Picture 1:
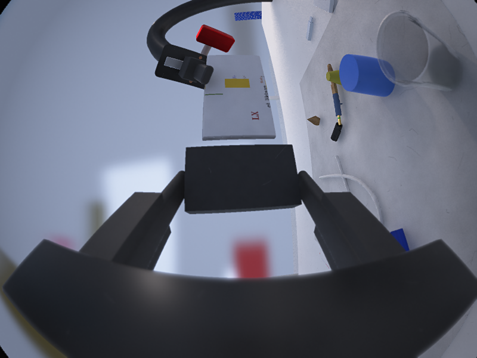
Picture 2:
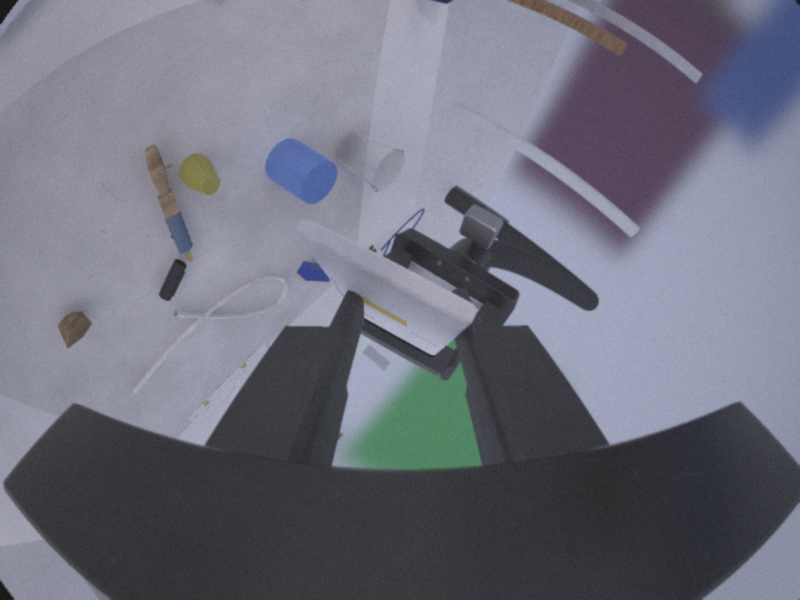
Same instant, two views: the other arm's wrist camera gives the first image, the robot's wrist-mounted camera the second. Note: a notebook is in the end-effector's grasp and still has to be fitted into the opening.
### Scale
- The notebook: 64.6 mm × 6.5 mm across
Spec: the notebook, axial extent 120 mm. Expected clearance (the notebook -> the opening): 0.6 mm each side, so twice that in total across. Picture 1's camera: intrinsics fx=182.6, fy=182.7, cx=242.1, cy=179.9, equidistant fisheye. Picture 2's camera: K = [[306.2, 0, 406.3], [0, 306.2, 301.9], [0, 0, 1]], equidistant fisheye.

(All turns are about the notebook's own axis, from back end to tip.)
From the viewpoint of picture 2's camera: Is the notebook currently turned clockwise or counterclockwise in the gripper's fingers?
clockwise

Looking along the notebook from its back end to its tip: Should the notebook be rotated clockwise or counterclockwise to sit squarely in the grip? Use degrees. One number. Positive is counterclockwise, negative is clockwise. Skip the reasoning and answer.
29

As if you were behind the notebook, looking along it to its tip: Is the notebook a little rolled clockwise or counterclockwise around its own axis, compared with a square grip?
clockwise

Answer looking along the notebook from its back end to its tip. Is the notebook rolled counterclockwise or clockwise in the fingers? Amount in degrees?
clockwise, 29°
